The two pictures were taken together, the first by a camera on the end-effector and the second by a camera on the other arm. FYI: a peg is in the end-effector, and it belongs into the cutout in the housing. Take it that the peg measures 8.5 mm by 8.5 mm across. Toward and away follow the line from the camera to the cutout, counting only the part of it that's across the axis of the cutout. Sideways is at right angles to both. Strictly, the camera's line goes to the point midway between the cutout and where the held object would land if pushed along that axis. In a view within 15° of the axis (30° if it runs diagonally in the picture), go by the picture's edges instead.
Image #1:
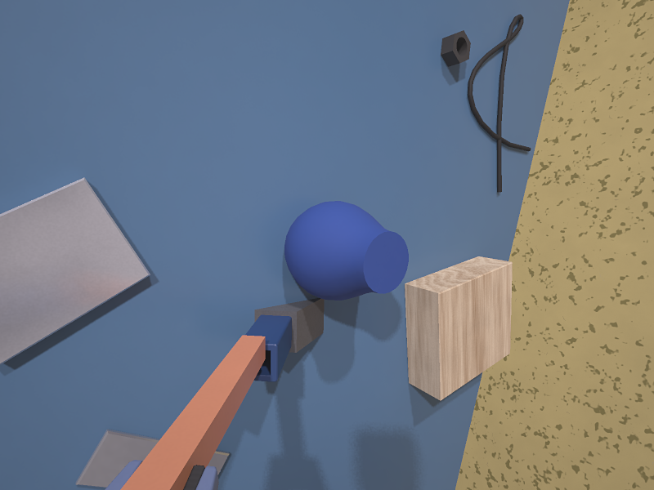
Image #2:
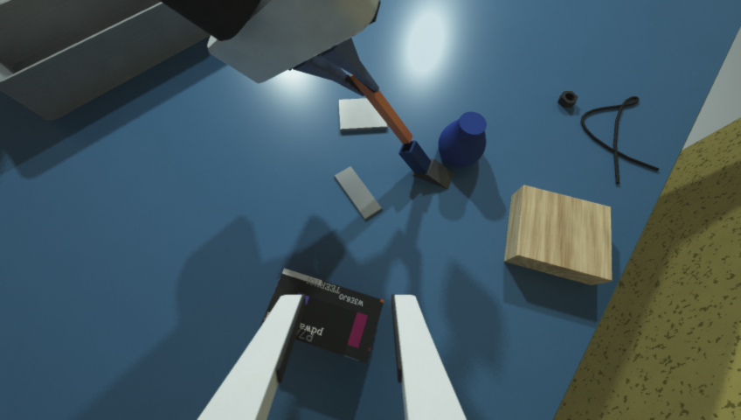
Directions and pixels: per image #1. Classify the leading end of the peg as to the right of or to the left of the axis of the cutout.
Left
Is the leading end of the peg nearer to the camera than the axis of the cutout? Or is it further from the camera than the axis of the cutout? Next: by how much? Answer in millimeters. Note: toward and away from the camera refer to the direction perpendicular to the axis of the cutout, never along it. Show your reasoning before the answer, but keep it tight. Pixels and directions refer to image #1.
Image #1: tip at (254, 346), cutout at (257, 362)
Image #2: tip at (408, 140), cutout at (406, 146)
Let g be the gap along the axis, d the offset away from image #1's camera, and s the offset to the right in image #1
s ≈ -4.1 mm
In image #1 it looks -4.3 mm out along the axis: 0.5 g + 0.87 d + 0.02 s = -4.3
In image #2 it looks 4.0 mm out along the axis: 0.82 g - 0.12 d - 0.56 s = 4.0
Solving: g = 1.3 mm, d = -5.6 mm
So: 5.6 mm nearer
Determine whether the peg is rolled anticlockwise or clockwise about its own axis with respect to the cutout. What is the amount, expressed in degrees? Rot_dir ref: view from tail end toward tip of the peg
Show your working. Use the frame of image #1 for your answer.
Across its tip, its midline runs from (244, 345) to (264, 346)
Matched to the cutout, that would run from (244, 345) to (264, 346)
So it's rolled about 0°
So: 0°
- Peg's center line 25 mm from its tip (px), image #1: (231, 381)
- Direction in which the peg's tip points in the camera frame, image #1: [0.08, -0.14, 0.99]
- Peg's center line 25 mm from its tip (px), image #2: (393, 121)
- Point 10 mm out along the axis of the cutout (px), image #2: (401, 139)
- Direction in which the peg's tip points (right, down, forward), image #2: [0.58, 0.52, 0.63]
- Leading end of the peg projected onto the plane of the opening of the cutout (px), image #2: (408, 141)
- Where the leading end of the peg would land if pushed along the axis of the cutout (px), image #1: (255, 344)
